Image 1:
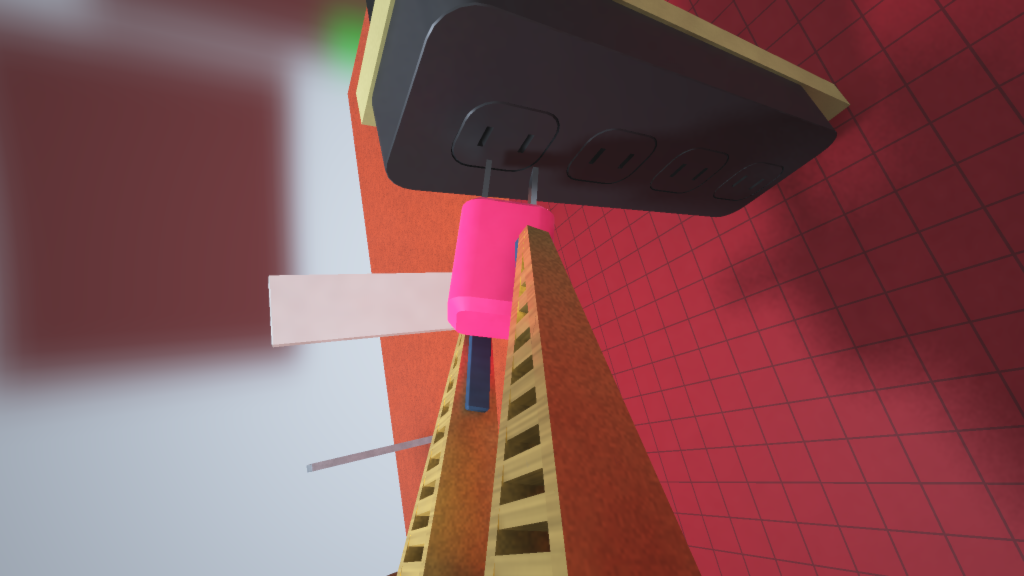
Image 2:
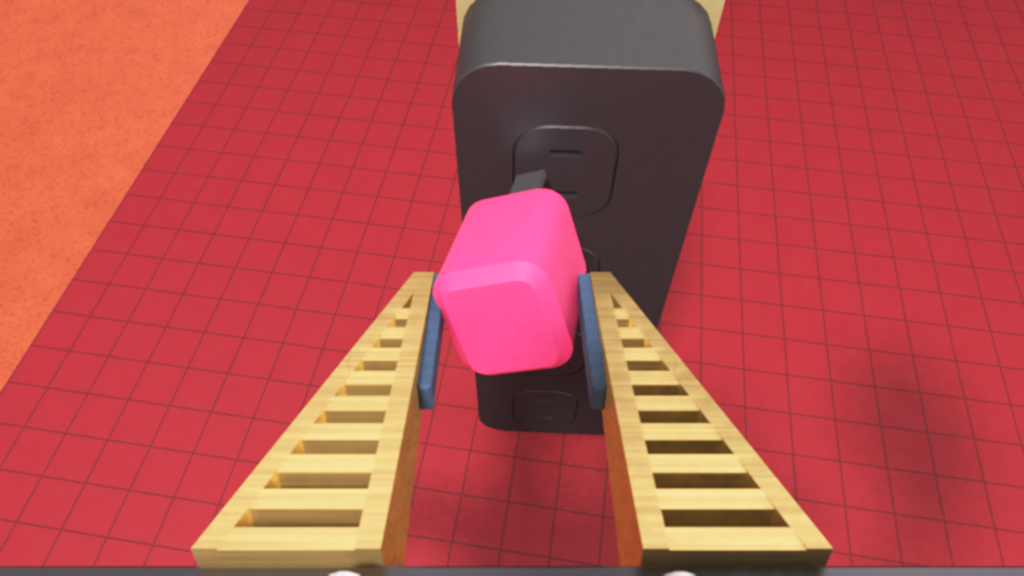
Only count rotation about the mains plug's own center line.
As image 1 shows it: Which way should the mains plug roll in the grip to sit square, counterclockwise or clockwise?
clockwise
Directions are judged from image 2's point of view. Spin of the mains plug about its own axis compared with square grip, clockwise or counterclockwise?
counterclockwise
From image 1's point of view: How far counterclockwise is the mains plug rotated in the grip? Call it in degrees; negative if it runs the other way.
17.7
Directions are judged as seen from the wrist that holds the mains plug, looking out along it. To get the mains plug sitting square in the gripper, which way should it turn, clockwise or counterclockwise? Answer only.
clockwise
